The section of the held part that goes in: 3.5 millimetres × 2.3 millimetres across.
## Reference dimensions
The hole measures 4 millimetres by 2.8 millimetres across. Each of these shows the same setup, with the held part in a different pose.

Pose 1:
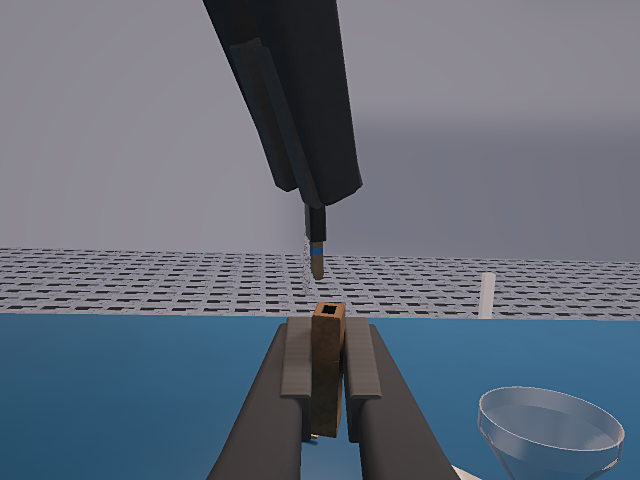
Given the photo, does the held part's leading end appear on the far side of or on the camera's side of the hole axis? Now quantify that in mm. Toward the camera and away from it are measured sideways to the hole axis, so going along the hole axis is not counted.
0.4 mm to the far side
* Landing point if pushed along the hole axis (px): (316,308)
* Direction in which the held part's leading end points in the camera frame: [0.04, 0.95, 0.32]

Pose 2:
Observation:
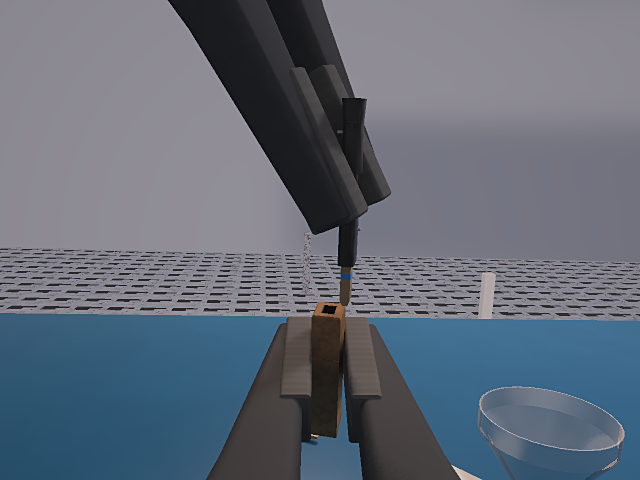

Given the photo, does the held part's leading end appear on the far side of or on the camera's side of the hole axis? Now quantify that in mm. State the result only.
0.5 mm to the camera's side
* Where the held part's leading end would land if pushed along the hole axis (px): (344,311)
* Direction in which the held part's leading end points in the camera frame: [-0.03, 0.97, 0.24]
